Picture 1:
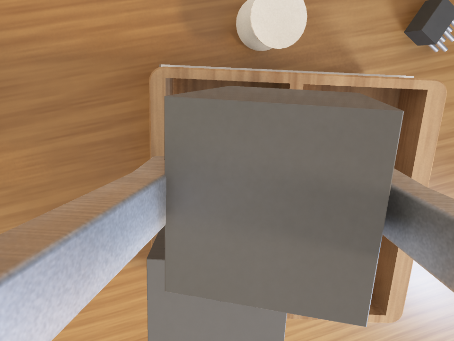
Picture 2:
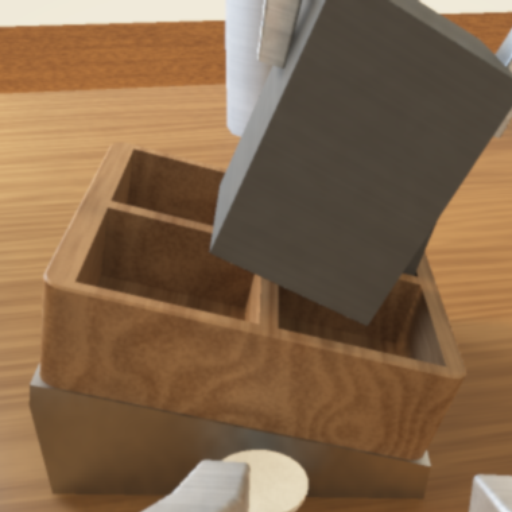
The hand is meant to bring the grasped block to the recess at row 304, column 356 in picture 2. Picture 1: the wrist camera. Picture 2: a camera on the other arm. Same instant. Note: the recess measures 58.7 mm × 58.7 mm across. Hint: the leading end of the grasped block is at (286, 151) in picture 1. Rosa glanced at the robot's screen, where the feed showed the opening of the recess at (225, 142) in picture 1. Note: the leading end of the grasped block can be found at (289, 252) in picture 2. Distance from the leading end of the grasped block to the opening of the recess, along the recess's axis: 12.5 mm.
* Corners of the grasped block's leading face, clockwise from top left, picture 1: (230, 85), (359, 92), (342, 215), (224, 201)
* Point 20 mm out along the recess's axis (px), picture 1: (224, 150)
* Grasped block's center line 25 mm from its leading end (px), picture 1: (282, 164)
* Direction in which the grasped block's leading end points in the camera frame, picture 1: [0.22, -0.25, 0.94]
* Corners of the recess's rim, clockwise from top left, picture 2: (277, 249), (420, 284), (446, 366), (278, 328)
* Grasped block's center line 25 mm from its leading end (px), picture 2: (325, 186)
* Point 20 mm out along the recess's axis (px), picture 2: (375, 253)
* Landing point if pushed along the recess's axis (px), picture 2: (280, 285)
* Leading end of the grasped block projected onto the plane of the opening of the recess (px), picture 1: (282, 146)

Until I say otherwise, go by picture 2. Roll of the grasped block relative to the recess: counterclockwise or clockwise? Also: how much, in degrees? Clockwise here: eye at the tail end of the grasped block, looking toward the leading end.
0.0 deg

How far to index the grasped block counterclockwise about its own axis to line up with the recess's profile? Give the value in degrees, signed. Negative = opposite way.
0.0

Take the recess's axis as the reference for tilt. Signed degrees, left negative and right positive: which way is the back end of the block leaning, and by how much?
+11.8°

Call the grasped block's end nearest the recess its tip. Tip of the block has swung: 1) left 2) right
1

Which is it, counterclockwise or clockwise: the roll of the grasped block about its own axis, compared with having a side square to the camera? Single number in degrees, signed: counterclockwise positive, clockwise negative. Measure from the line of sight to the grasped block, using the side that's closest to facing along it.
12.6

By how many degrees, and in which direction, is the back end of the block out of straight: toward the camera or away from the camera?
2.6°, away from the camera
